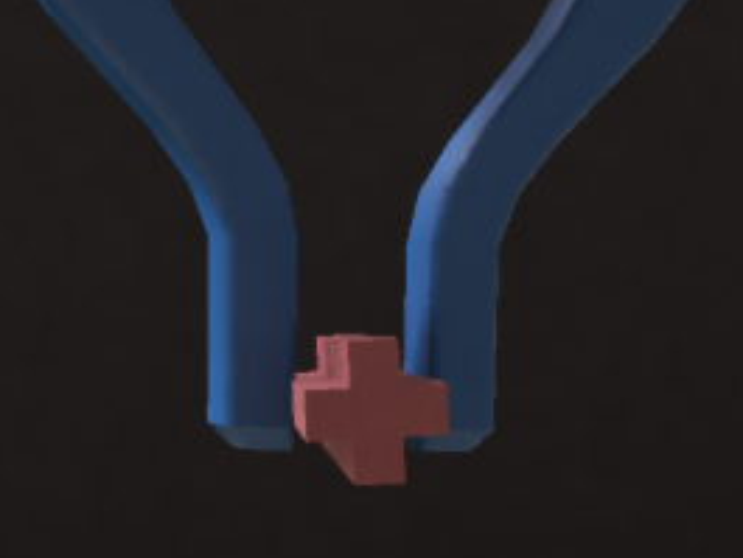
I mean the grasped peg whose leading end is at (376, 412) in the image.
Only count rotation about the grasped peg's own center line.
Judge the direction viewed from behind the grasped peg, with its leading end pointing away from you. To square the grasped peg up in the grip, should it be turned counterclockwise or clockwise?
counterclockwise
